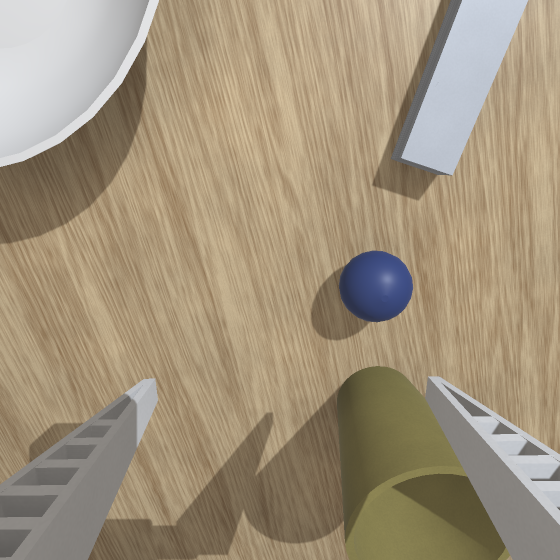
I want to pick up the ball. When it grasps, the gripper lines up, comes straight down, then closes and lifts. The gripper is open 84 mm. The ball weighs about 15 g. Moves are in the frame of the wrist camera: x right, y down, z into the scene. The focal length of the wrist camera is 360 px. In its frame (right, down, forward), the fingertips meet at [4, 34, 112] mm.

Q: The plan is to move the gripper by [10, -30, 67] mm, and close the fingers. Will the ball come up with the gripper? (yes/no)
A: no
